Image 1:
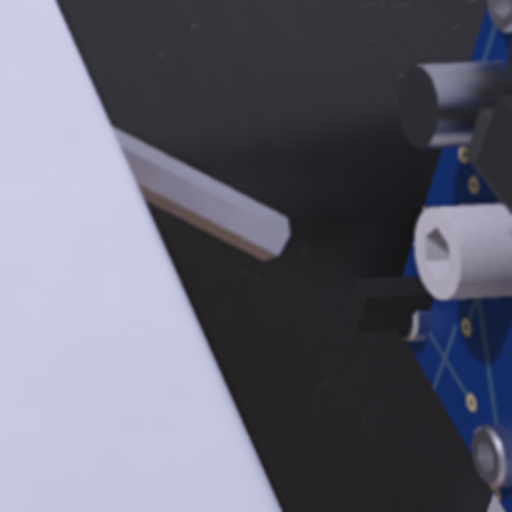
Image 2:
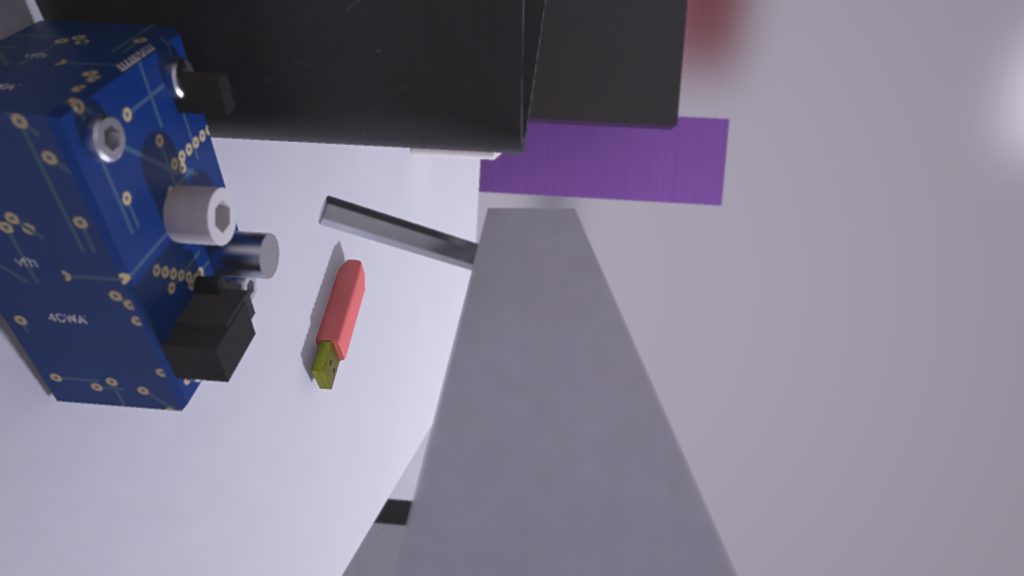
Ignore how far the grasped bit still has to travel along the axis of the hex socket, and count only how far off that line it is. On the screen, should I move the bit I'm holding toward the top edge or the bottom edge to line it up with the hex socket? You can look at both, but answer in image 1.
bottom
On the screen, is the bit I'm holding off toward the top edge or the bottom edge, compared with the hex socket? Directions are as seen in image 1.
top
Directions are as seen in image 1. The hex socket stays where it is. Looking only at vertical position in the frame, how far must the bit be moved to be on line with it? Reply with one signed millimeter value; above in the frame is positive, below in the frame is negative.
-2.0 mm
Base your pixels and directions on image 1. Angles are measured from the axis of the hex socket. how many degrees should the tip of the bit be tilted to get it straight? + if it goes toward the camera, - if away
+10°
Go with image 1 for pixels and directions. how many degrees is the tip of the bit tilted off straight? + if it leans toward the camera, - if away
-10°
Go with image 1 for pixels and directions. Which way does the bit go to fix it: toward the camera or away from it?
Toward the camera, 2.5 mm.
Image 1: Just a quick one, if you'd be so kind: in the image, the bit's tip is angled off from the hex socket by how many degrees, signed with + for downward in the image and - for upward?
+28°
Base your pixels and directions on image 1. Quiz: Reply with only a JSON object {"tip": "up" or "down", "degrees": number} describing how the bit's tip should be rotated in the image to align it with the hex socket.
{"tip": "up", "degrees": 28}
